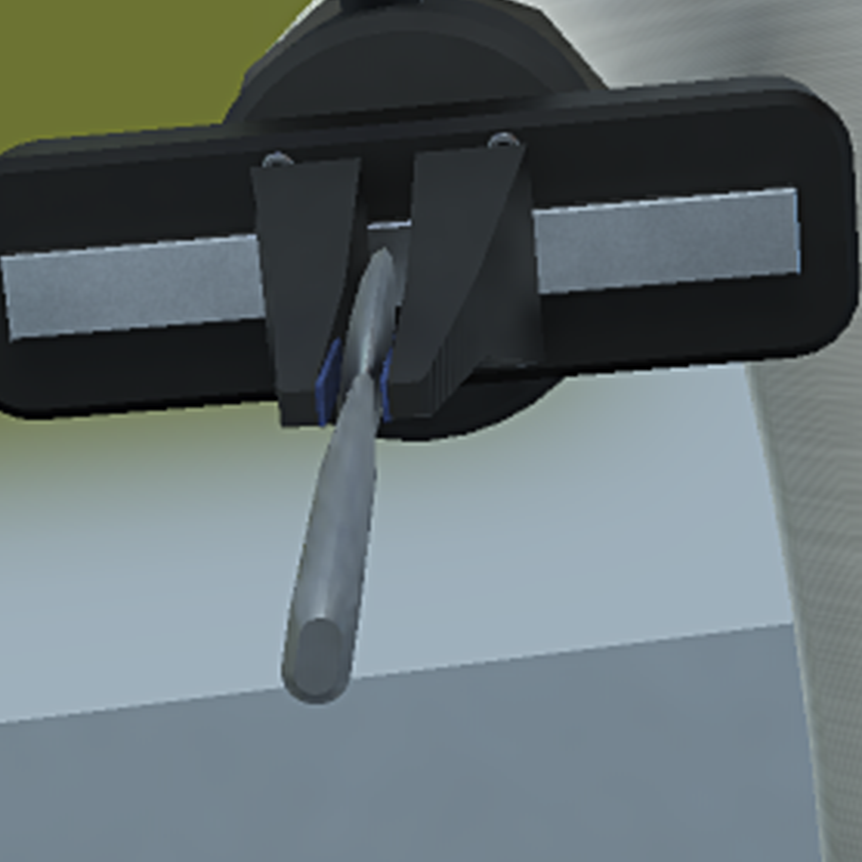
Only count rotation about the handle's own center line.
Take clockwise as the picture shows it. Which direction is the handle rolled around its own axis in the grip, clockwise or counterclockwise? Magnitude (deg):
Clockwise, 14°
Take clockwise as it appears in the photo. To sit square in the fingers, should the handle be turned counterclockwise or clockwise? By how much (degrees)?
Counterclockwise, 14°
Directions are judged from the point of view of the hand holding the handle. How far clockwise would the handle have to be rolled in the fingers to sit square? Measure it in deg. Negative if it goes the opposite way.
14
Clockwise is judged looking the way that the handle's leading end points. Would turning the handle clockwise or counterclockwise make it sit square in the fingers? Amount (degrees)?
Clockwise, 14°
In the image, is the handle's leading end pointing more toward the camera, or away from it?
Toward
